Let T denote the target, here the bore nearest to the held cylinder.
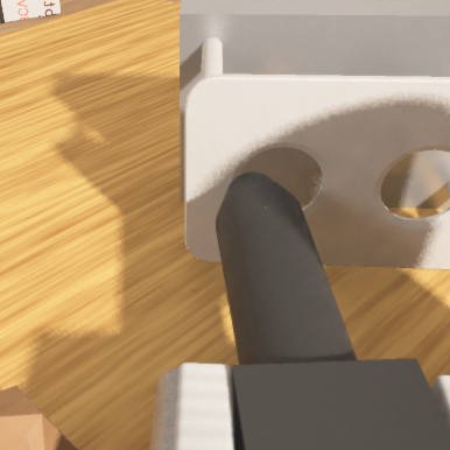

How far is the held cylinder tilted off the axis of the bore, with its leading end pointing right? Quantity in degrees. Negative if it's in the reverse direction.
-6.3
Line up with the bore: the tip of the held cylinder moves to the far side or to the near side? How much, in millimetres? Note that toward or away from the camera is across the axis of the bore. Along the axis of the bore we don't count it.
0 mm
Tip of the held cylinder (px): (251, 192)
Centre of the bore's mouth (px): (280, 185)
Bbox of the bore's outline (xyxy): [238, 149, 323, 219]
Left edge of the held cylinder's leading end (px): (227, 196)
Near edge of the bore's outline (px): (277, 149)
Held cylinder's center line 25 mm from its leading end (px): (269, 261)
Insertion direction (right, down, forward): [0.07, -0.62, 0.78]
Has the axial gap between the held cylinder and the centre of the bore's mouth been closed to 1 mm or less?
Yes
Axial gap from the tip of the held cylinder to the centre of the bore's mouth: 1 mm
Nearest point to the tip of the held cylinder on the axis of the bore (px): (280, 187)
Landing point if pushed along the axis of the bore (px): (251, 190)
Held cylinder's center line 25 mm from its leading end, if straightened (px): (255, 261)
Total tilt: 6.4°
